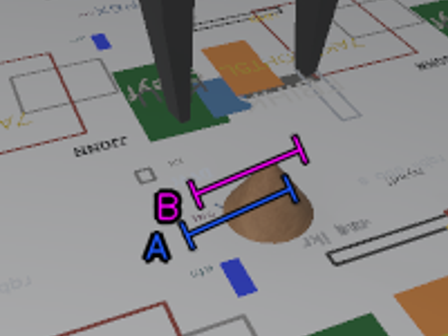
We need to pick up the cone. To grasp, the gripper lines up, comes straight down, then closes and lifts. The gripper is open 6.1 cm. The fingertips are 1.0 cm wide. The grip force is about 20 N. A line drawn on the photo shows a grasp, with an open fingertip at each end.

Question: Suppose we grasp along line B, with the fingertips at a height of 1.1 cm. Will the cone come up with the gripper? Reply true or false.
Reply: false
